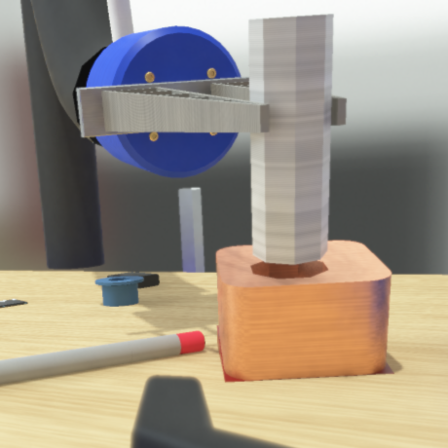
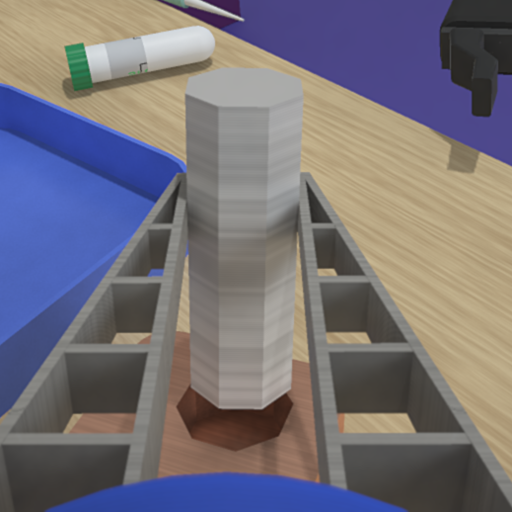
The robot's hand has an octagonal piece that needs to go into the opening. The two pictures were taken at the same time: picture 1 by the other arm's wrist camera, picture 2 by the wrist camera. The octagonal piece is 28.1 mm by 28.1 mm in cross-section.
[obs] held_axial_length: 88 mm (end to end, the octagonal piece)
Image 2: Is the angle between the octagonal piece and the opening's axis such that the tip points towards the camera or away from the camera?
towards
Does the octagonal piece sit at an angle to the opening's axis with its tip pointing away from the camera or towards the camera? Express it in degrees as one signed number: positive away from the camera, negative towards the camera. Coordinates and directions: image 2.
-2
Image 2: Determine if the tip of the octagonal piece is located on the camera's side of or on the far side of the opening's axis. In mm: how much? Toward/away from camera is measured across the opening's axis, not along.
far side, 4.3 mm
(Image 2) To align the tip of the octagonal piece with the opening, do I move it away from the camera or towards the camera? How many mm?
towards, 4.3 mm
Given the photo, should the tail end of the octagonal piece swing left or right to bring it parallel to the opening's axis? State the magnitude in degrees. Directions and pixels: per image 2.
left, 1°
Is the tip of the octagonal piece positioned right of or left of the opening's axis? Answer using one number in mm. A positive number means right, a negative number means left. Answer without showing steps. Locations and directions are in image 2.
2.0
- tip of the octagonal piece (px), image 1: [290, 253]
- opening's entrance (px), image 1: [288, 267]
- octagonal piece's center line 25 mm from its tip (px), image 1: [290, 192]
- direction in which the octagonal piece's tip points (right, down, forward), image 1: [0.06, 0.90, 0.42]
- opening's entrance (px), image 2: [234, 405]
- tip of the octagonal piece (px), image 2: [241, 374]
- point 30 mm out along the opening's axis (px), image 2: [233, 321]
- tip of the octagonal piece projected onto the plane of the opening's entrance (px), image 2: [241, 394]
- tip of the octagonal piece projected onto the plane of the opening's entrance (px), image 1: [289, 270]
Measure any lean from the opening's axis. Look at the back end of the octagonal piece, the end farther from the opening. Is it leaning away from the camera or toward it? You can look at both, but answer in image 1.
Toward it
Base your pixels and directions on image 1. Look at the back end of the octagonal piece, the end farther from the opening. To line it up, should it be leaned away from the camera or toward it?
Away
